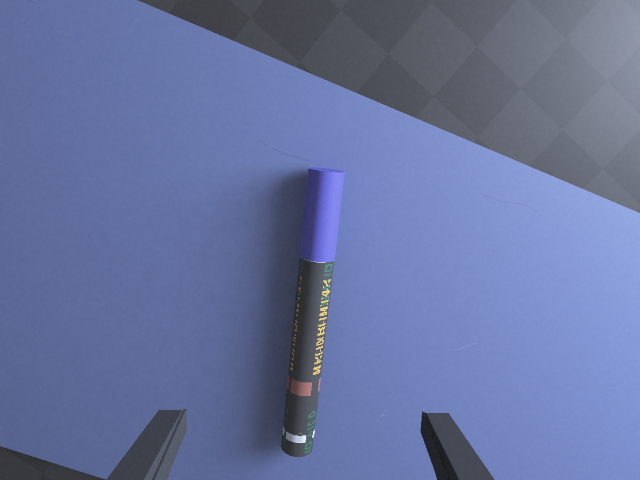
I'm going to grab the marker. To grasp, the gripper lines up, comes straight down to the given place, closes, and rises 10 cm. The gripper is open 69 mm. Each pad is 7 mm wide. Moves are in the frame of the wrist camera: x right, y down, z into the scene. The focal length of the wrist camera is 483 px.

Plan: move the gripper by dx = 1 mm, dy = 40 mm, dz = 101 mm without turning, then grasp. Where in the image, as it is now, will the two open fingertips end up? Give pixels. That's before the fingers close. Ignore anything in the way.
(245, 423) and (382, 424)

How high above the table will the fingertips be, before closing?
6 mm

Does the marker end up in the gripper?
Yes.

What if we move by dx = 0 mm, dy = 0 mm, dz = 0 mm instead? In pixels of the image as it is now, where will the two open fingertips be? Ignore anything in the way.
(186, 418) and (420, 421)

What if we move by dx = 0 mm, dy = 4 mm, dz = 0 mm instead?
(186, 431) and (421, 433)

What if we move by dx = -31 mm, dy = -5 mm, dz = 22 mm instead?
(114, 381) and (318, 383)

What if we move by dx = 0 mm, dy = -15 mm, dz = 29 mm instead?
(209, 346) and (404, 349)

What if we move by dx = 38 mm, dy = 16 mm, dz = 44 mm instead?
(317, 417) and (495, 419)

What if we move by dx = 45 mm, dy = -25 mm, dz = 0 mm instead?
(339, 334) and (571, 338)
